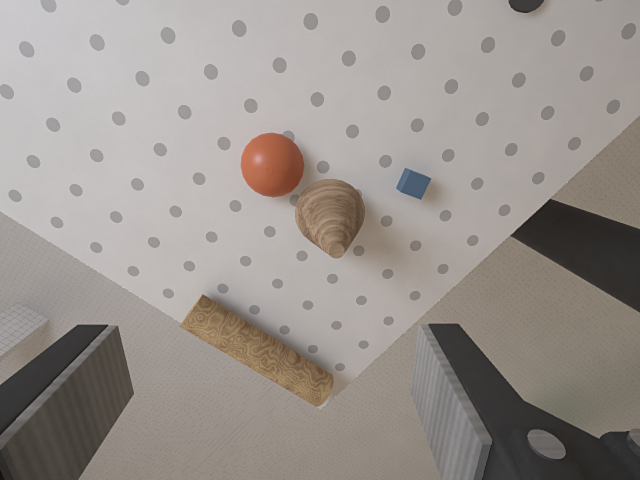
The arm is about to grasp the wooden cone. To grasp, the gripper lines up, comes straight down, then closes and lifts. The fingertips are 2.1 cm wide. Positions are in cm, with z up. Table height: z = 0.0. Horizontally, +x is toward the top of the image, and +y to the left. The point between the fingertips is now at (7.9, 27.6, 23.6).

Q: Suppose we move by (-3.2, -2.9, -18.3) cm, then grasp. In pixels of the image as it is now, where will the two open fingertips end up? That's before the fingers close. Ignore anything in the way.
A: (292, 234) and (380, 235)

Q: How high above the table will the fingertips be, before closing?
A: 5.3 cm

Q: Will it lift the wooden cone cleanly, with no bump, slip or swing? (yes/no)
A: yes

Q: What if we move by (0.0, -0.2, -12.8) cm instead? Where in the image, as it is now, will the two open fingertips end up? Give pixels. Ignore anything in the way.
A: (242, 215) and (357, 216)

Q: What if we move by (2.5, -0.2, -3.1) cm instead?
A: (169, 224) and (398, 225)
